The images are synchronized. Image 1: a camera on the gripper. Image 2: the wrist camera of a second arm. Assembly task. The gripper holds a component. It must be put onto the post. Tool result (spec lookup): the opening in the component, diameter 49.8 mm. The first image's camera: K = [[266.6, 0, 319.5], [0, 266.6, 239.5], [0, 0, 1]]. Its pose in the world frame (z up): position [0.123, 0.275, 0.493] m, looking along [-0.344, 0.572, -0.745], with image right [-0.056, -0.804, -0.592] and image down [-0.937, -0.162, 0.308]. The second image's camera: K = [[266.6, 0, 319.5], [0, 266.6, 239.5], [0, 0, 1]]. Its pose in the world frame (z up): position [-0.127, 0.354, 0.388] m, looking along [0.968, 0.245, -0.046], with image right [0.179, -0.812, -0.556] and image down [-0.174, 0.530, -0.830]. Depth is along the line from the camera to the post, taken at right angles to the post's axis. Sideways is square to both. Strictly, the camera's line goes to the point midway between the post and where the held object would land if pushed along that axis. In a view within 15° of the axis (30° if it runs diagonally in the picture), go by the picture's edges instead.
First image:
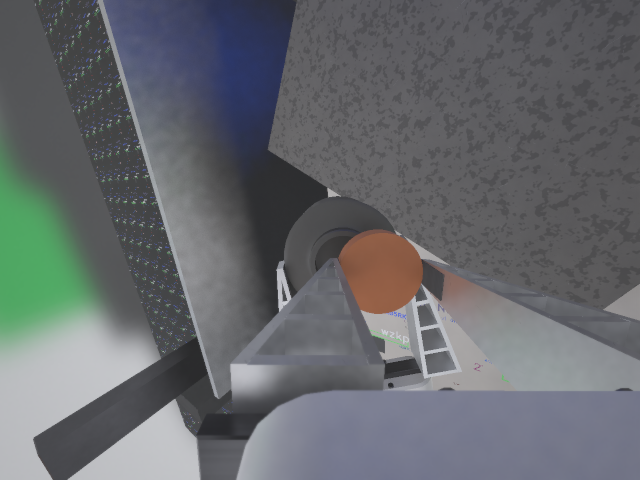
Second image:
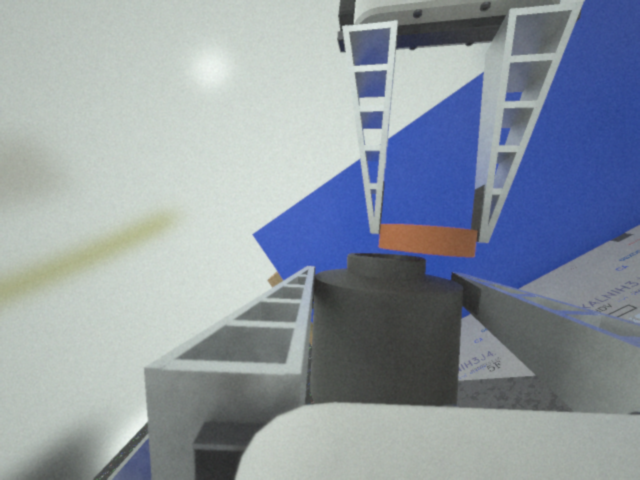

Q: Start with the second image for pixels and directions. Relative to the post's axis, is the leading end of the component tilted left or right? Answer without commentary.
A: left

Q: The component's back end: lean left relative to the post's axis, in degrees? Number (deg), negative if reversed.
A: -3
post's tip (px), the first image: (343, 263)
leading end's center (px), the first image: (375, 267)
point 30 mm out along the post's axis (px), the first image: (345, 277)
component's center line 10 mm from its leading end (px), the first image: (379, 272)
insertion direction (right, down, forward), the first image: [0.03, -0.19, 0.98]
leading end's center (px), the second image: (423, 251)
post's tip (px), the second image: (385, 255)
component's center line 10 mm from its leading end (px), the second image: (425, 235)
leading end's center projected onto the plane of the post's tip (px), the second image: (423, 258)
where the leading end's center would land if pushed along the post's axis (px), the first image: (374, 266)
